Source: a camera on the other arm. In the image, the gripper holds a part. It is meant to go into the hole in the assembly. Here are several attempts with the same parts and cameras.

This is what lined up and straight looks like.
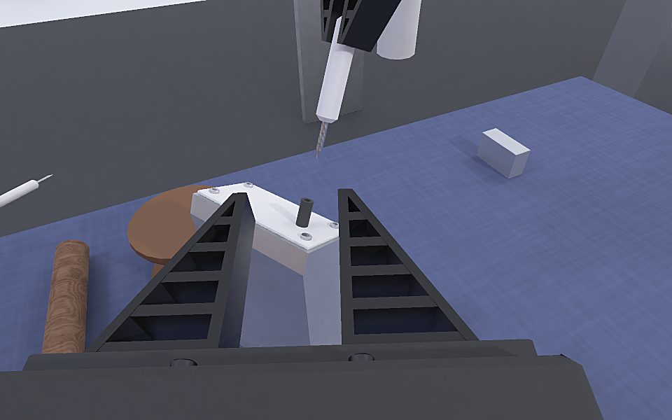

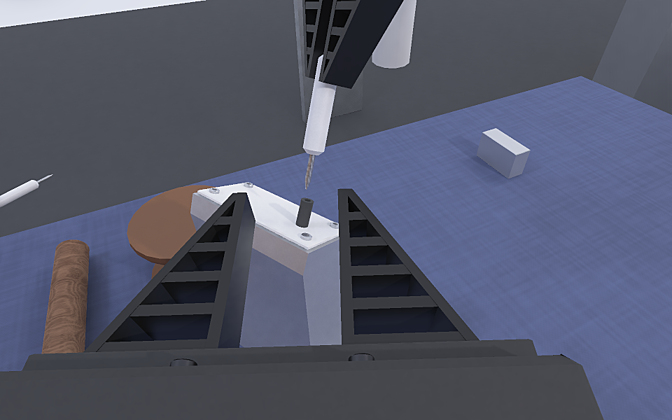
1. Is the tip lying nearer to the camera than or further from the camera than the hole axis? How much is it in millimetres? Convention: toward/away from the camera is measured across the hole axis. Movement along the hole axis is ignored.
0.9 mm nearer
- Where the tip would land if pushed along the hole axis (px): (303, 200)
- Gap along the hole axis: 5.0 mm

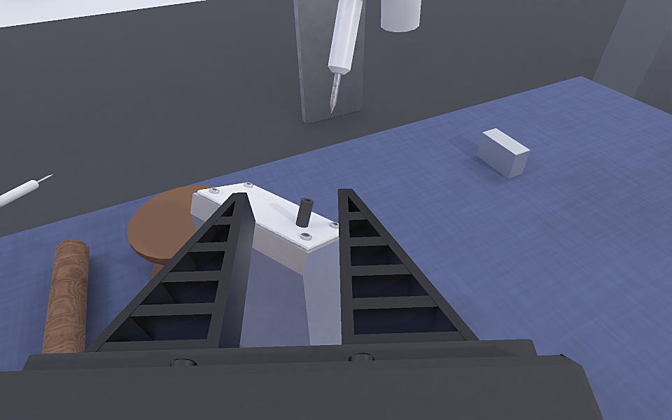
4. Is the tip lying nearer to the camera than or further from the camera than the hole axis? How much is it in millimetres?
0.9 mm further
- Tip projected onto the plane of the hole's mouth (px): (310, 200)
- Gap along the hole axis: 40.1 mm

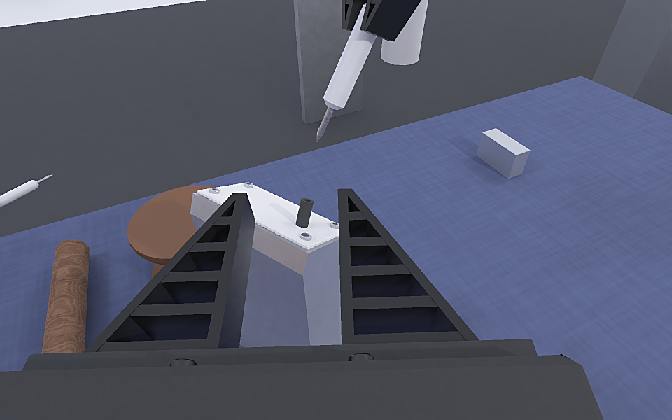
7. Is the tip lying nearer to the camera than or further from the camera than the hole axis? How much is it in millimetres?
1.0 mm nearer
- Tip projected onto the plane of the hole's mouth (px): (303, 200)
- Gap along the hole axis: 27.0 mm

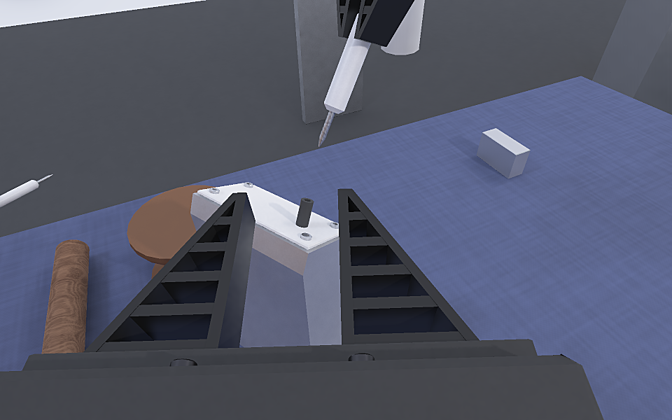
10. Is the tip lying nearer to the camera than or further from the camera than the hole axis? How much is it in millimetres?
2.8 mm further
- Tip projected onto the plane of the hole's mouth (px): (307, 198)
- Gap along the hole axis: 24.5 mm
